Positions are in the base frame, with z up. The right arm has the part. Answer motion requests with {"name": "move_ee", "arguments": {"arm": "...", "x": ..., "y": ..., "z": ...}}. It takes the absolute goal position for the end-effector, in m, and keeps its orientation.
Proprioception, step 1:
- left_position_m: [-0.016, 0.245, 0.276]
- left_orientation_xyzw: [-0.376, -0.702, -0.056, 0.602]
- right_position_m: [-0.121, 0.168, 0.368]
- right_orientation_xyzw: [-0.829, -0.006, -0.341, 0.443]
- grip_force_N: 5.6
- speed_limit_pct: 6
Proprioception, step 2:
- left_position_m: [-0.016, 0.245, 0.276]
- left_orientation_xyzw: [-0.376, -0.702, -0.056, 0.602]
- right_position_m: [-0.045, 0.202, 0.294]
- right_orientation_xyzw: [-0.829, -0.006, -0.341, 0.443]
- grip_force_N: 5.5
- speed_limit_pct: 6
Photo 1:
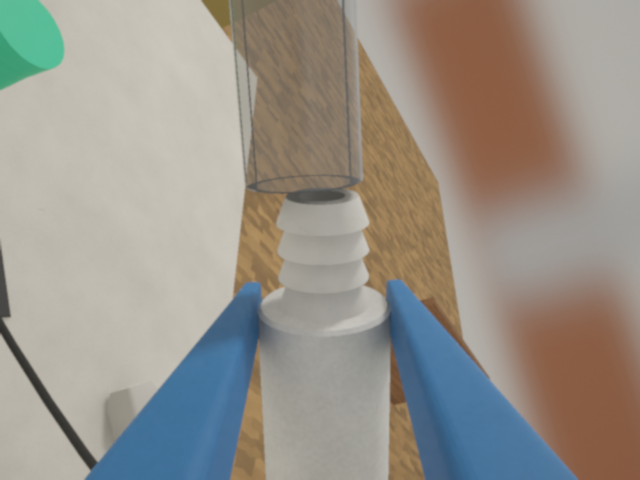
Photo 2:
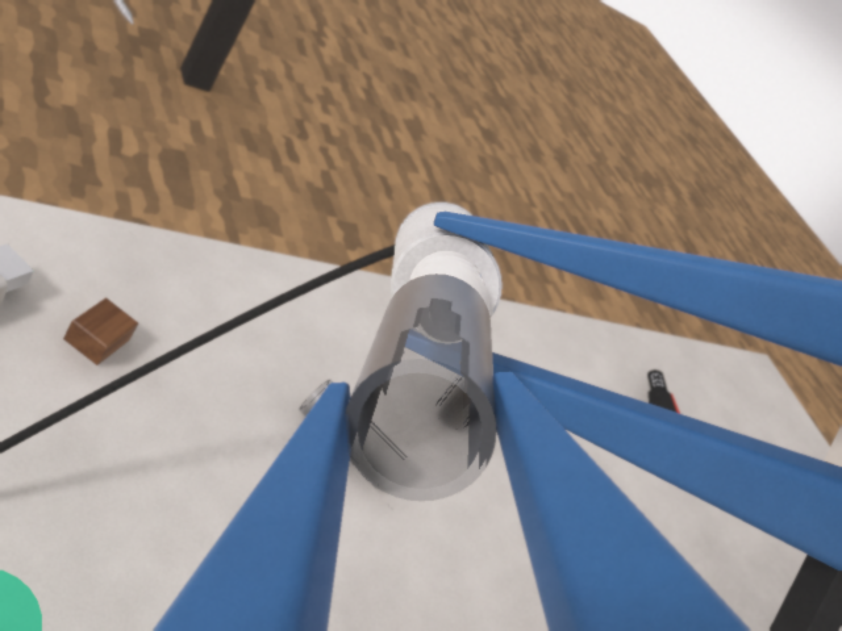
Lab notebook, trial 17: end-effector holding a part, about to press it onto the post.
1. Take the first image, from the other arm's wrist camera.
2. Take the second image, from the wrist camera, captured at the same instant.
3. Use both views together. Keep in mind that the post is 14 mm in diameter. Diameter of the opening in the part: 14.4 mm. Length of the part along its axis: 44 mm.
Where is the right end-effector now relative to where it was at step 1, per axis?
[0.076, 0.034, -0.074]

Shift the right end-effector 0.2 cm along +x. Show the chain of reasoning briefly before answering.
Now at [-0.045, 0.202, 0.294]
Move by [0.002, 0.000, 0.000]
x: -0.045 + 0.002 = -0.043
y: 0.202 + 0.000 = 0.202
z: 0.294 + 0.000 = 0.294
So: {"name": "move_ee", "arguments": {"arm": "right", "x": -0.043, "y": 0.202, "z": 0.294}}
